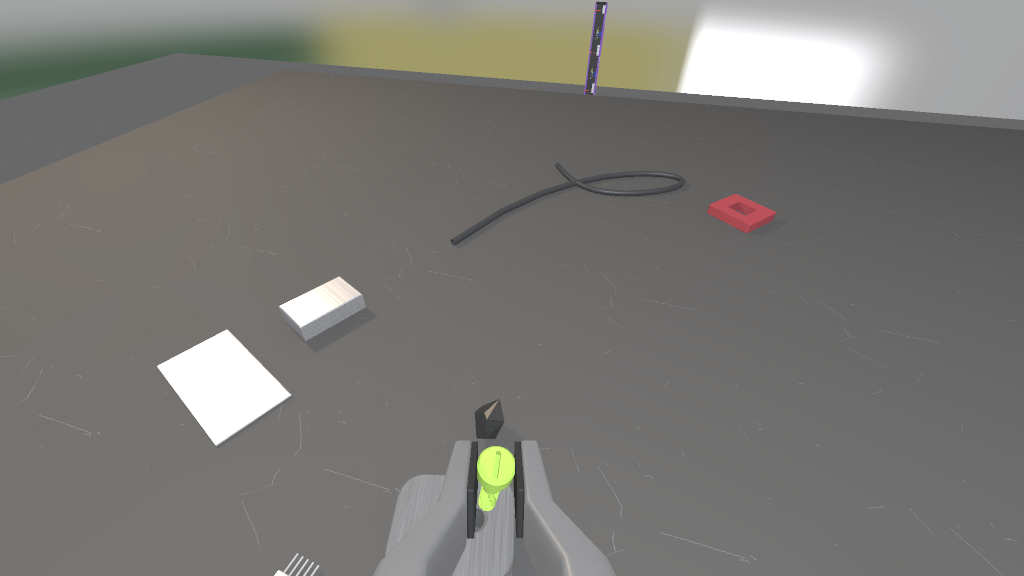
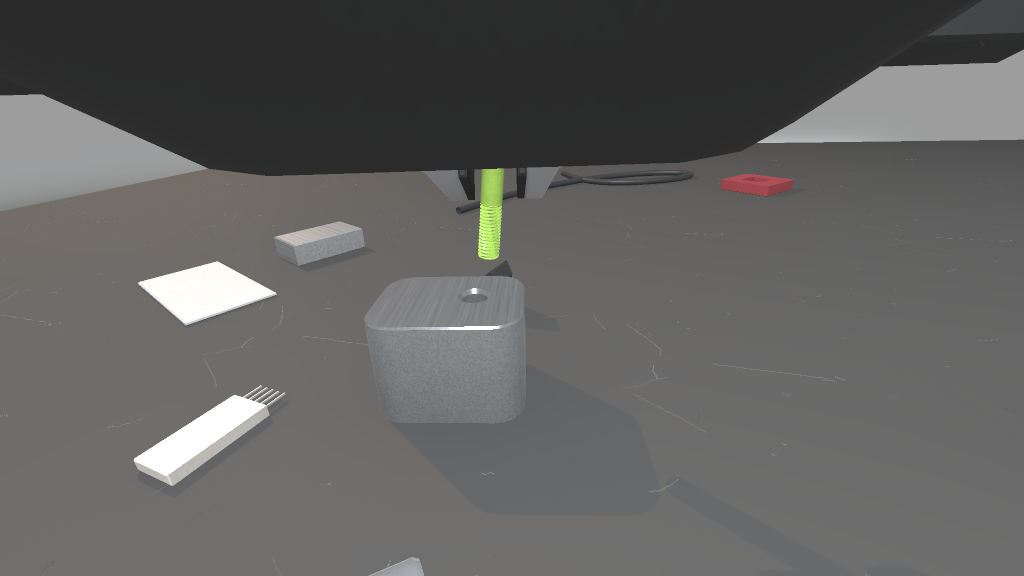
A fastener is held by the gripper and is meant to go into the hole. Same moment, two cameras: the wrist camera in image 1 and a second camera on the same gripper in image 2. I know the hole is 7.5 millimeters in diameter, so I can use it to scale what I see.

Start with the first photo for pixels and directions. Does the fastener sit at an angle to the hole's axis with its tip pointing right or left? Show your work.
Tip at [487, 502]
30 mm back along its center line: [496, 465]
If it were straight, that would be at [486, 456]
The difference has a component of 10.1 px right
At about 3.44 px/mm, that's 10.1 / 3.44 = 2.9 mm
Its back end leans asin(2.9 / 30) = 6° that way, so its tip points left
So: Left
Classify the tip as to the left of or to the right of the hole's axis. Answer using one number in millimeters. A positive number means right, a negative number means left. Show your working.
Tip at [487, 502], hole at [474, 517]
Gap along the axis ≈ 12.1 mm
Pushed straight in, it lands at [487, 517]
Its miss has a component of 13.3 px right
Scale that way ≈ 2.83 px/mm
Offset = 13.3 / 2.83 = 4.7 mm
So: 4.7
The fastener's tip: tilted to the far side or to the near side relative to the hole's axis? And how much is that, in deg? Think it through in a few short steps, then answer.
Tip at [487, 502]
30 mm back along its center line: [496, 465]
If it were straight, that would be at [486, 456]
The difference has a component of 9.3 px to the near side
At about 3.28 px/mm, that's 9.3 / 3.28 = 2.8 mm
Its back end leans asin(2.8 / 30) = 5° that way, so its tip points to the far side
So: 5° to the far side
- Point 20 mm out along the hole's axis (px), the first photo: [472, 491]
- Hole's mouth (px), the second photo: [474, 295]
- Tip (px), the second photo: [488, 255]
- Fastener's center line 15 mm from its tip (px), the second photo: [491, 204]
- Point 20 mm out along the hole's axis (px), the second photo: [469, 229]
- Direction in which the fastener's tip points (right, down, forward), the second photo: [-0.07, 0.87, 0.48]
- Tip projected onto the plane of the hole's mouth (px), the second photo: [490, 294]
